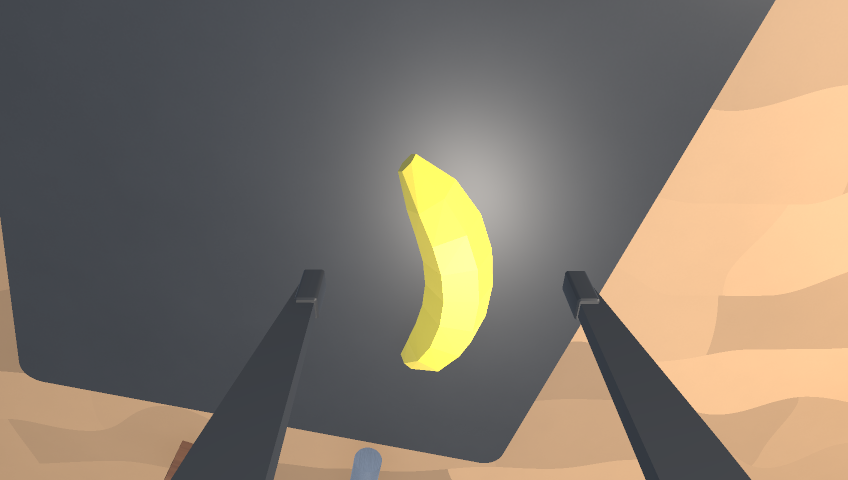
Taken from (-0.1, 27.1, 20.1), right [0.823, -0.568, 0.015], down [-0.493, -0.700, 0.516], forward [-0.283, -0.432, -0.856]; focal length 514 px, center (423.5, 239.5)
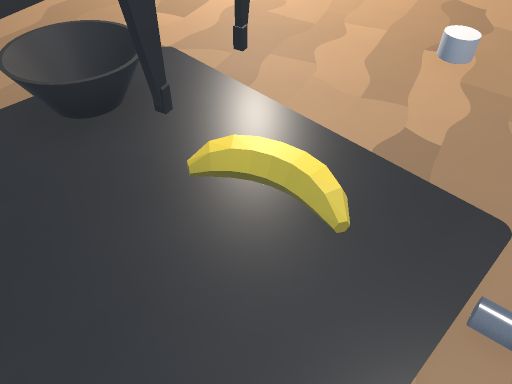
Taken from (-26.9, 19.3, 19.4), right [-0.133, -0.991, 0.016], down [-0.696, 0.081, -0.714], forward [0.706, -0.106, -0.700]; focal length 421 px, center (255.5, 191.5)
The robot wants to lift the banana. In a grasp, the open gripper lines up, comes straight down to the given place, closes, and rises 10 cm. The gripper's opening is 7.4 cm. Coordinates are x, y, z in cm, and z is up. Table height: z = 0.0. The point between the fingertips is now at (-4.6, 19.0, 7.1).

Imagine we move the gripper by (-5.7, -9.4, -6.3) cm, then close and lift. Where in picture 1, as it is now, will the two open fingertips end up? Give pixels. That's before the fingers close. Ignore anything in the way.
(377, 379) and (517, 379)

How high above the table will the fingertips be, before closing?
0.8 cm

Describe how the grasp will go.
The fingers miss it, and close on air.
